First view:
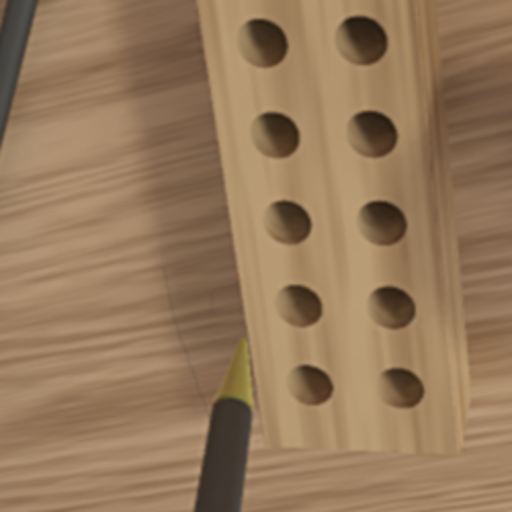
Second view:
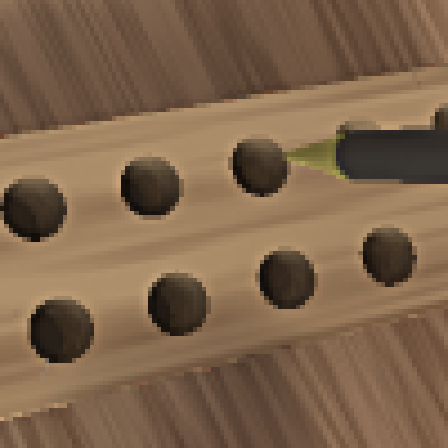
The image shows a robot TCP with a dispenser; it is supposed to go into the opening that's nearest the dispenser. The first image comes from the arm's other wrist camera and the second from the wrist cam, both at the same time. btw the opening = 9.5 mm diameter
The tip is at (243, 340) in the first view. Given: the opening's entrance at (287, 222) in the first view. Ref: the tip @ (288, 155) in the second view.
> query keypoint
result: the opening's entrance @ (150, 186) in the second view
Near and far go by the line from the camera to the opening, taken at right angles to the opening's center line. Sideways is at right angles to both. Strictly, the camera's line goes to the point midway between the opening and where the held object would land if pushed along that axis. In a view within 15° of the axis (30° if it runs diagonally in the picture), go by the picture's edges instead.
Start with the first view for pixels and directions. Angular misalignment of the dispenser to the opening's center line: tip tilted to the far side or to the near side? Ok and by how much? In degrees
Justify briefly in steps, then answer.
Tip at (243, 340)
30 mm back along its center line: (223, 469)
If it were straight, that would be at (178, 474)
The difference has a component of 21.4 px to the near side
At about 5.91 px/mm, that's 21.4 / 5.91 = 3.6 mm
Its back end leans asin(3.6 / 30) = 7° that way, so its tip points to the far side
Answer: 7 deg to the far side

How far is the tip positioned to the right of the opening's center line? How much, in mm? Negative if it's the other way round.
2.0

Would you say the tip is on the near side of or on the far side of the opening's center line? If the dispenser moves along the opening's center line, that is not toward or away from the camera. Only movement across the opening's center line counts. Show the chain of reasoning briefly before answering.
The first view: tip at (243, 340), opening at (287, 222)
The second view: tip at (288, 155), opening at (150, 186)
Let g be the gap along the axis, d the offset away from the first view's camera, and s the offset to the right in the first view
s ≈ 2.0 mm
In the first view it looks 18.7 mm out along the axis: 0.55 g + 0.84 d - 0.01 s = 18.7
In the second view it looks 16.6 mm out along the axis: 0.35 g - 0.62 d - 0.71 s = 16.6
Solving: g = 42.1 mm, d = -5.3 mm
Answer: Near side

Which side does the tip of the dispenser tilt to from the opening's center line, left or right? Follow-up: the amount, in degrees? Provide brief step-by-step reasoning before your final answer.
Tip at (243, 340)
30 mm back along its center line: (223, 469)
If it were straight, that would be at (178, 474)
The difference has a component of 37.8 px right
At about 7.68 px/mm, that's 37.8 / 7.68 = 4.9 mm
Its back end leans asin(4.9 / 30) = 9° that way, so its tip points left
Answer: 9 deg left
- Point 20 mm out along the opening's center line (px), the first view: (257, 281)
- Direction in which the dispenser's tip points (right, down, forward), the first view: [-0.01, -0.30, 0.95]
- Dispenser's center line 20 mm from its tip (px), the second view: (364, 155)
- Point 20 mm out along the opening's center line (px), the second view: (194, 160)
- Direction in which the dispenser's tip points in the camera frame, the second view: [-0.49, 0.00, 0.87]
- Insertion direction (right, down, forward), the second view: [-0.43, 0.20, 0.88]
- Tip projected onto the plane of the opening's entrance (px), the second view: (181, 211)
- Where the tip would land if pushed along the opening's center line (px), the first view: (308, 204)
